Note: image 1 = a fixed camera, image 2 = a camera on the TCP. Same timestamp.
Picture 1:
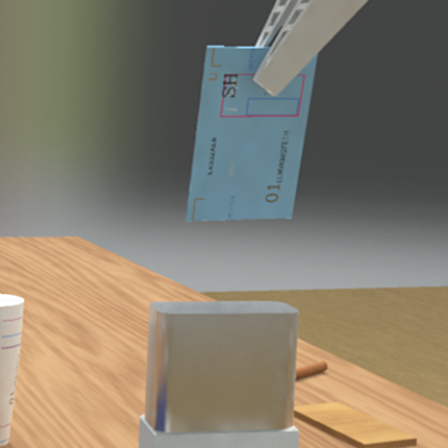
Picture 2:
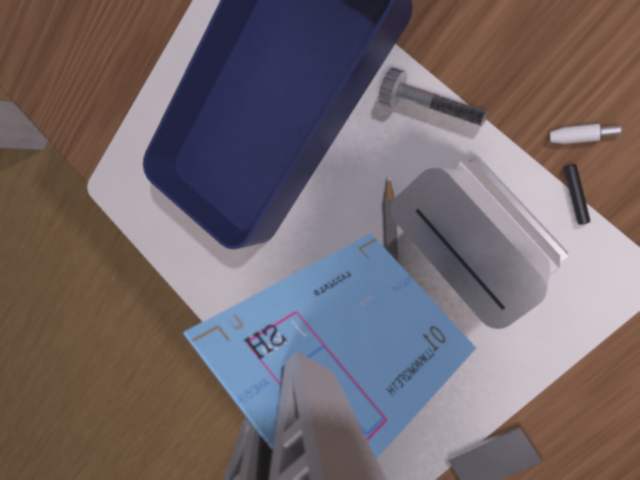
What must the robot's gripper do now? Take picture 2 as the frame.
Tilt the held card's rear end 14° to the right and 12° toward the top of the picture, pivoting on its tip. Roll it 3° clockwise, as seen from its rear end. Move the held card 5 mm to the right and 5 mm toward the top of the picture. Then guide it straight in.

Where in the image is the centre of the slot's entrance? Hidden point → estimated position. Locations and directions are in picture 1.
(230, 309)

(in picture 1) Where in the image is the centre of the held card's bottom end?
(239, 219)

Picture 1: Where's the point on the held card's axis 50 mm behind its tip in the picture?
(252, 121)

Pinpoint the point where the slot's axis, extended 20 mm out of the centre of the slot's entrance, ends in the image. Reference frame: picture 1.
(232, 268)

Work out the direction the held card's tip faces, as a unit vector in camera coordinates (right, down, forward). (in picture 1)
[-0.10, 0.92, 0.37]

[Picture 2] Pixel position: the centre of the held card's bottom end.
(421, 289)

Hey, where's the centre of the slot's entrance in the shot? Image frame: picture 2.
(459, 258)

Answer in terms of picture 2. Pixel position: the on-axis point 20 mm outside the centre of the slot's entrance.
(450, 265)

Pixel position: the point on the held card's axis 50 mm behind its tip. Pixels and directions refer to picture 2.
(338, 352)

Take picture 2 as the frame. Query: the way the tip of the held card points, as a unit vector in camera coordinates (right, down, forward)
[0.61, -0.30, 0.73]

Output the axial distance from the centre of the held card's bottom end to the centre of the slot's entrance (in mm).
45 mm

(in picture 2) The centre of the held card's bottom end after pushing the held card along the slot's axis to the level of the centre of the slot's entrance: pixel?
(446, 268)

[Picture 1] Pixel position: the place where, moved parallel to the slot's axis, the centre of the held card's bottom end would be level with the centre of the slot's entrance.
(235, 311)
